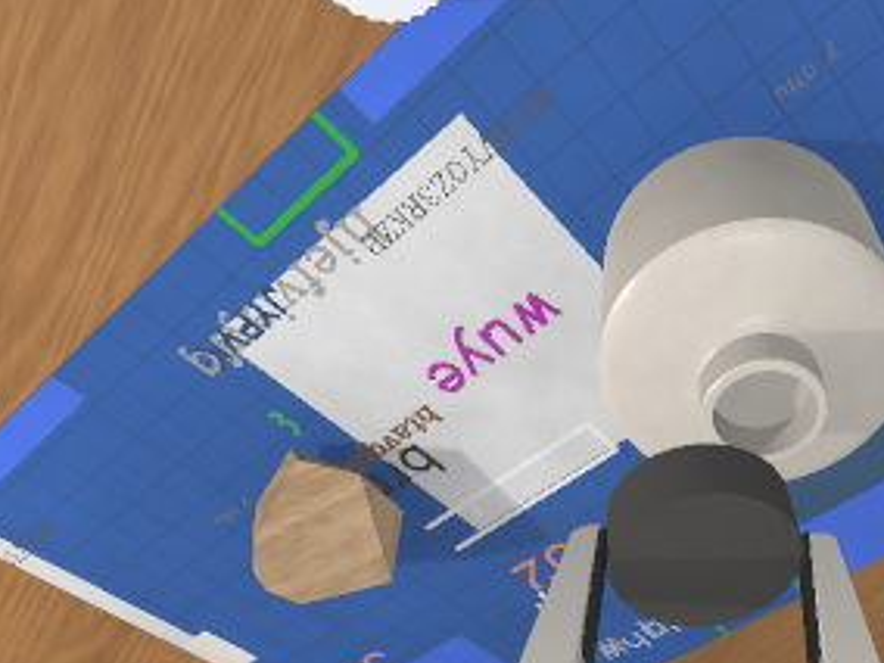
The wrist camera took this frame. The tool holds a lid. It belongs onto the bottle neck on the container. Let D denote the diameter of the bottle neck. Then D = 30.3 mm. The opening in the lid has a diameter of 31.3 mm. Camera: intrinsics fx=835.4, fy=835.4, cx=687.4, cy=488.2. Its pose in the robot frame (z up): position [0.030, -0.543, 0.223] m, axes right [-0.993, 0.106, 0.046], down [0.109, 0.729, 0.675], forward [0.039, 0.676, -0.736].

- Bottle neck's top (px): [765, 414]
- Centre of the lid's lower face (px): [698, 513]
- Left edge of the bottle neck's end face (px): [704, 423]
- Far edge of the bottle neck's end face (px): [769, 461]
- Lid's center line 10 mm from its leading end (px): [704, 550]
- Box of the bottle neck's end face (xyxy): [703, 363, 827, 461]
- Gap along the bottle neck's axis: 0.038 m
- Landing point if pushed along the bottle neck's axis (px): [689, 398]
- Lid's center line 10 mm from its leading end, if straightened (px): [701, 551]

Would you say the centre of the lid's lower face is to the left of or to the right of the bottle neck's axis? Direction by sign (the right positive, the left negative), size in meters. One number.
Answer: -0.017

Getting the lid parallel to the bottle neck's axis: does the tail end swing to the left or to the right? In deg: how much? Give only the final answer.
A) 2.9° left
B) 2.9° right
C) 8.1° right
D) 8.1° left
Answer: A

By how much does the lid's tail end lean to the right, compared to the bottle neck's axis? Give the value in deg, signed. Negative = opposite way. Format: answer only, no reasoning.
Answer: 2.9

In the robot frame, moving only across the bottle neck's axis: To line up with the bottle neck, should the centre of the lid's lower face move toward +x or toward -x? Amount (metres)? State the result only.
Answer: -x, 0.017 m

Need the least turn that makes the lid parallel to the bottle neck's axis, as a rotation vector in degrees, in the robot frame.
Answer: [0, 3, 0]

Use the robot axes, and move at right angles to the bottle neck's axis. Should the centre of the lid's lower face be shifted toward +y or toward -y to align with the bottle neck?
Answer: +y

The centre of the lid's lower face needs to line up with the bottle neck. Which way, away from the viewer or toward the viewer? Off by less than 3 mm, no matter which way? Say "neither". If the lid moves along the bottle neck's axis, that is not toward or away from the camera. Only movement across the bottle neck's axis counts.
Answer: Away

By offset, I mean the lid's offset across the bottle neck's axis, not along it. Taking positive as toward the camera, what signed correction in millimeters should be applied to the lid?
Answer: -8 mm

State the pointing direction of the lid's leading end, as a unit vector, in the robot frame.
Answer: [0.05, -0.01, -1.00]
